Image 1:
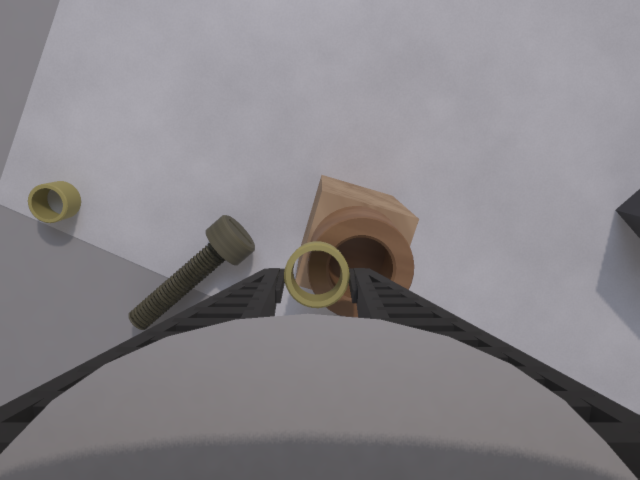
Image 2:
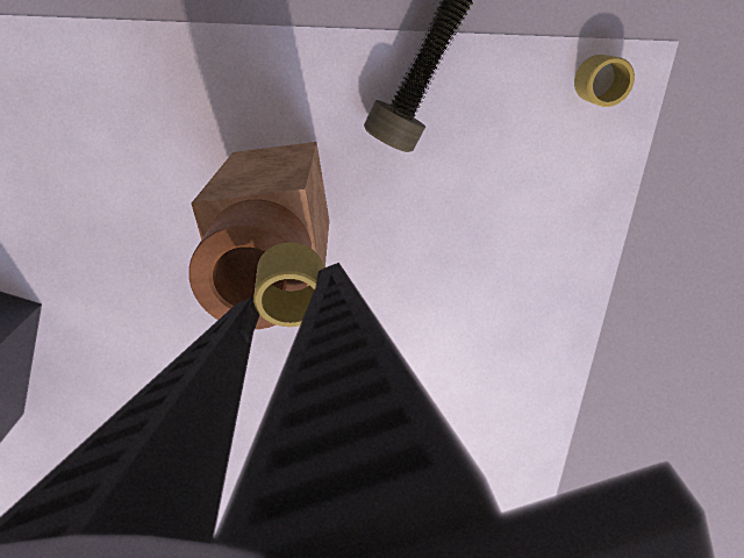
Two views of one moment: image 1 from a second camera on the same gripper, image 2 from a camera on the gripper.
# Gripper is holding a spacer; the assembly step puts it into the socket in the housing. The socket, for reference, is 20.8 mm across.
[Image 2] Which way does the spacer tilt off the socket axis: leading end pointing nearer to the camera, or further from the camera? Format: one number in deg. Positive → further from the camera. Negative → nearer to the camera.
-8
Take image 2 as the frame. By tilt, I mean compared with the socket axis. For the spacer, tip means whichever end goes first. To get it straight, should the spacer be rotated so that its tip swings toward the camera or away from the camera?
Away from the camera
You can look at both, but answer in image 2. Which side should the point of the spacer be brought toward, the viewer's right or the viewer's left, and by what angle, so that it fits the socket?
The viewer's right, 7°
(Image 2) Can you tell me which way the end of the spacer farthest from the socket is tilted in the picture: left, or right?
Right
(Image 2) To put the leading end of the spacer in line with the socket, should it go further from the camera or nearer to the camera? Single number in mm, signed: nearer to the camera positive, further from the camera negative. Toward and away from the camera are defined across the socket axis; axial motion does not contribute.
-9.1
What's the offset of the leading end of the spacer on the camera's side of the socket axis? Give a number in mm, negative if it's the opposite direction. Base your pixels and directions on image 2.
9.1
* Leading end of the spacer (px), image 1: (317,271)
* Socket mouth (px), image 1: (361,269)
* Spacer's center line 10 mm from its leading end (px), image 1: (316,274)
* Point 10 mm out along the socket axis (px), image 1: (363,278)
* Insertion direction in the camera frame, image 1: [0.00, -0.21, 0.98]
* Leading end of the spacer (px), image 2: (290,270)
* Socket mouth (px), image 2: (248,280)
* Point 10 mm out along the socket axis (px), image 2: (242,297)
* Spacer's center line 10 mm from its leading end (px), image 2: (290,291)
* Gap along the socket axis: 3.9 mm
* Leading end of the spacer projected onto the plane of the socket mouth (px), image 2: (292,264)
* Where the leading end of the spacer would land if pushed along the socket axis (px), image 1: (317,267)
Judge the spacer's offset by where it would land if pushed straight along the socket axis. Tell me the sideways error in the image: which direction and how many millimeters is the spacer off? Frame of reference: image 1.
Left, 13.8 mm
